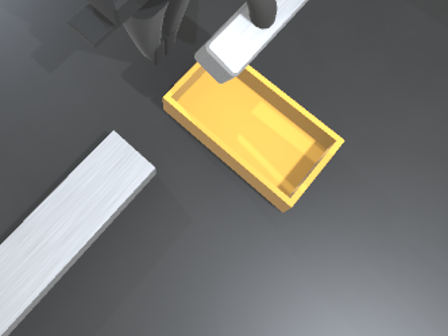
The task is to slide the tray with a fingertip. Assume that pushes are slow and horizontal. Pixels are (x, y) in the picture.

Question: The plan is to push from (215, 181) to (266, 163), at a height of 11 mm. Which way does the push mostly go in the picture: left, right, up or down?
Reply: right

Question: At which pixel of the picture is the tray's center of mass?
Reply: (248, 125)

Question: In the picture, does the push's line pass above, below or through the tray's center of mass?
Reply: Below it

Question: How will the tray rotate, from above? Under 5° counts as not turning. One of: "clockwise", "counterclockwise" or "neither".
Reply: counterclockwise
